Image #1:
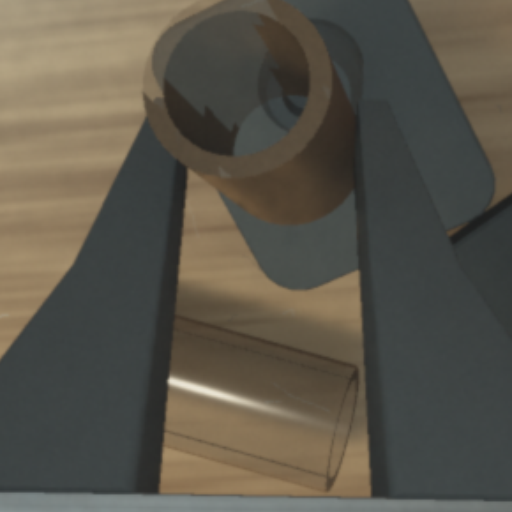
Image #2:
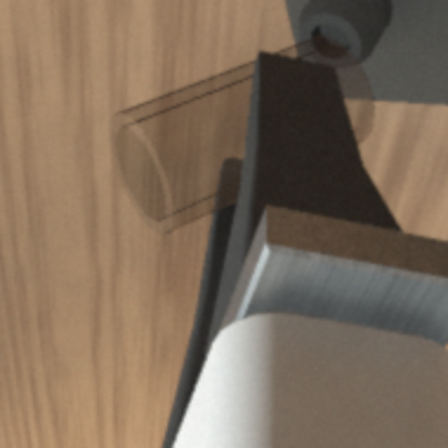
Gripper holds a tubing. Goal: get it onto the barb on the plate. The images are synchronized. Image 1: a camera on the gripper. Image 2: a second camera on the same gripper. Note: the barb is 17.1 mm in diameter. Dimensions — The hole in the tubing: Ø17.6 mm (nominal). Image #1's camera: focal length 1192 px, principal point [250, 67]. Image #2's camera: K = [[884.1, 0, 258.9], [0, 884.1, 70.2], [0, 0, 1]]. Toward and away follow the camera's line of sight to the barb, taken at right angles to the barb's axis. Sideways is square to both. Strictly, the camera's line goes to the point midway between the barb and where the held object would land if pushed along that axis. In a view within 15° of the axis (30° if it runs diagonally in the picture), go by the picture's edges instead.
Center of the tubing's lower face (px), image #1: [290, 151]
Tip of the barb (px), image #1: [308, 93]
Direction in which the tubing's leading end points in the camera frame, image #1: [0.18, 0.25, 0.95]
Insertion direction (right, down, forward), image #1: [0.10, -0.27, 0.96]
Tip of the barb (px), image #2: [330, 41]
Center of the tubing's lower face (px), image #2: [337, 89]
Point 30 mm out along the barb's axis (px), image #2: [272, 128]
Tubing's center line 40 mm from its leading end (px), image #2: [160, 165]
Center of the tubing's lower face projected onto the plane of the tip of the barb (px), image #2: [354, 61]
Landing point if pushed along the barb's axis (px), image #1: [294, 129]
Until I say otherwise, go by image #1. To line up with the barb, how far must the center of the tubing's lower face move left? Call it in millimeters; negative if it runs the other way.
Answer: -1
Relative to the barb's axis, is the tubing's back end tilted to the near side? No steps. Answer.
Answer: Yes
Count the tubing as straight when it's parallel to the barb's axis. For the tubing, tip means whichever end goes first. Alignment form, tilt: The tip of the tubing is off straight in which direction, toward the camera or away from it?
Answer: The tip is off straight by 29° away from the camera.
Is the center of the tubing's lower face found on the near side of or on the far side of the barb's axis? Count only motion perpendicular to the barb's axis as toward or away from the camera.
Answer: Far side
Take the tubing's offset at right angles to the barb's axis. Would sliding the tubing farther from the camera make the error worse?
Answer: Yes
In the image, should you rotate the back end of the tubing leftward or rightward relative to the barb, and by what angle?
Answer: Rightward, 10°
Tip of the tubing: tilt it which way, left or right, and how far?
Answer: 10° to the left
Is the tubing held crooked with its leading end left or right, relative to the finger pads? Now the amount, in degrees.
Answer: Right, 9°
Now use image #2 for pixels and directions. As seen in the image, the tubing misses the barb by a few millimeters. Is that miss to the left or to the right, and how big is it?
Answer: To the right, 6 mm
